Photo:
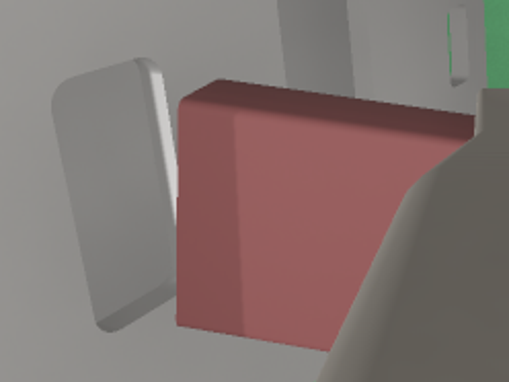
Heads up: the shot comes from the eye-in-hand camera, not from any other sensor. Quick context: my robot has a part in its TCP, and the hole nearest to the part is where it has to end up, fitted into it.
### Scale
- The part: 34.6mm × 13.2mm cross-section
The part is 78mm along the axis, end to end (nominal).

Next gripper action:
Tilt the part's rear end 5° down in the image and 22° toward the camera, pivoting on its tip. Roll it 4° counterclockwise, as seen from its rear end. Move the part 3.2 mm toward the camera. Then slide it straight in.
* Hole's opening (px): x=129, y=195
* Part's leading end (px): x=199, y=201
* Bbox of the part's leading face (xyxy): [175, 76, 222, 329]
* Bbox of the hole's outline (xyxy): [45, 51, 196, 342]
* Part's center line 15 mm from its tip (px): x=298, y=216
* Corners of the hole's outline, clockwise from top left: x=45, y=84, x=158, y=51, x=196, y=283, x=99, y=342
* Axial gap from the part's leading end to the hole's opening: 10.7 mm
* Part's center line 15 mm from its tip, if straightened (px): x=276, y=220
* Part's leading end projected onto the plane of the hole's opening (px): x=149, y=189
